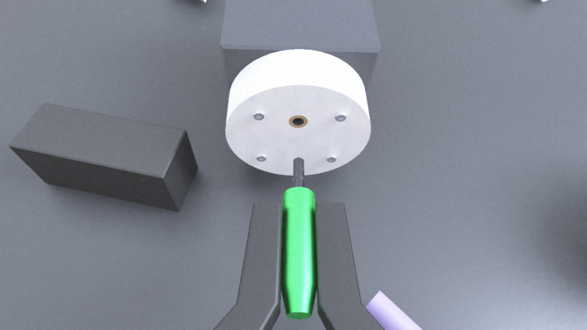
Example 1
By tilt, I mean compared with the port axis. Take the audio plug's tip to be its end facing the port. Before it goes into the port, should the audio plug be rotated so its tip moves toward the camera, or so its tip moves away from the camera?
It should be rotated so its tip moves toward the camera.
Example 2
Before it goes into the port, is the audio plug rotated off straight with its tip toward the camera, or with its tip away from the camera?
It's rotated with its tip away from the camera.
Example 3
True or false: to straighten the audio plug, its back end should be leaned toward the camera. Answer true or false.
false
